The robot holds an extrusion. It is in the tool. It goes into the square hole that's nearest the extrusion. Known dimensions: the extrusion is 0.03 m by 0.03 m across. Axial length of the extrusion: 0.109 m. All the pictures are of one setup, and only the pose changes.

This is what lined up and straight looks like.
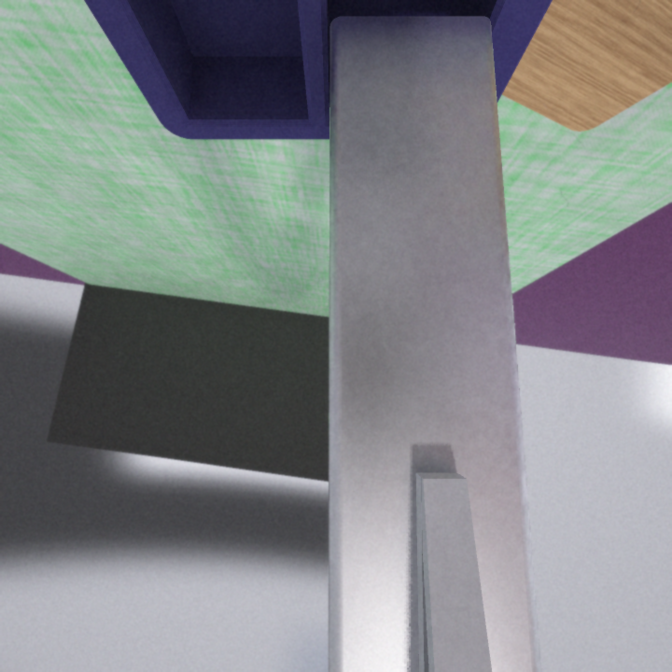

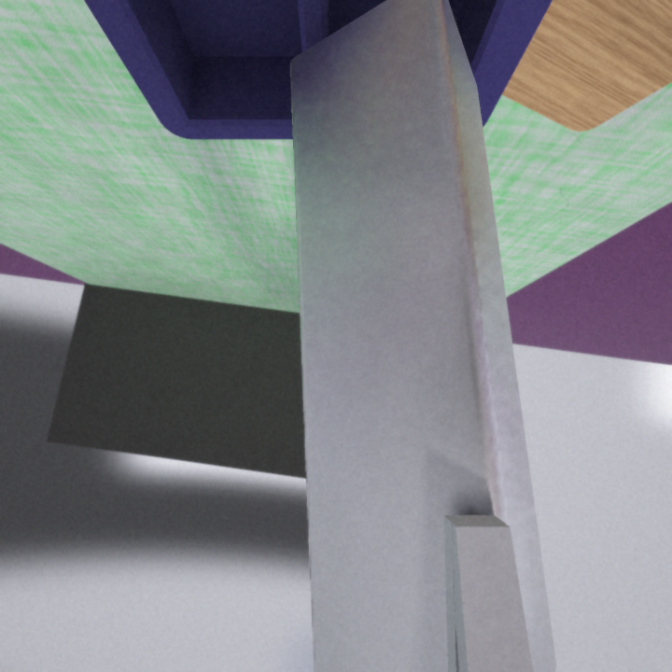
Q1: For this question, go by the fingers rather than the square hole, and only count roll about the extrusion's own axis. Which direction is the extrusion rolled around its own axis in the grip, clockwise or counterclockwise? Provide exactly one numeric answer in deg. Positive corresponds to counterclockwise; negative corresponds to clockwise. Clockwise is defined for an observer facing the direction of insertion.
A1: 31
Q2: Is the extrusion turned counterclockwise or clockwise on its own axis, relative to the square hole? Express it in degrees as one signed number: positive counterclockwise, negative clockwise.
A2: 31
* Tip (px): (388, 79)
